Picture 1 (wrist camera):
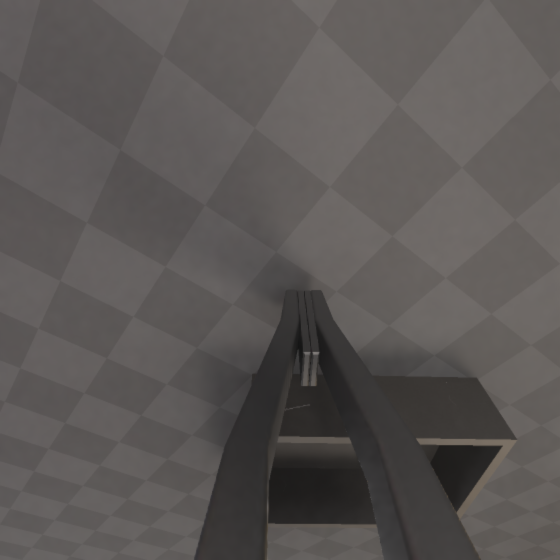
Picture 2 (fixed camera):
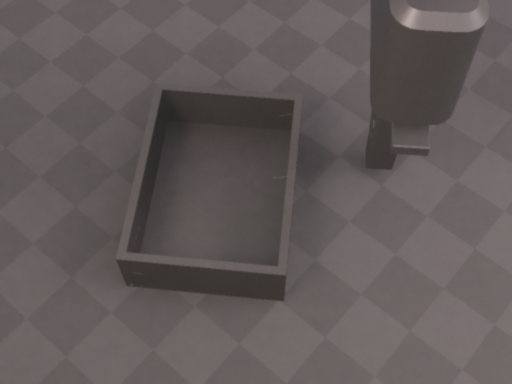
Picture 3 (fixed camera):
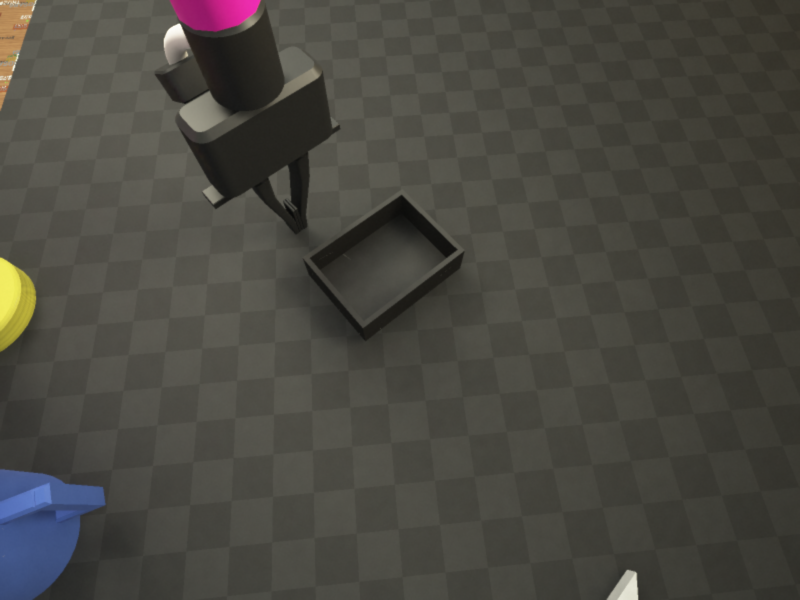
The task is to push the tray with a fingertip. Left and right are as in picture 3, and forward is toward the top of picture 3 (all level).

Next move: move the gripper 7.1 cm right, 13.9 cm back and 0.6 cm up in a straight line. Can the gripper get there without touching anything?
No.
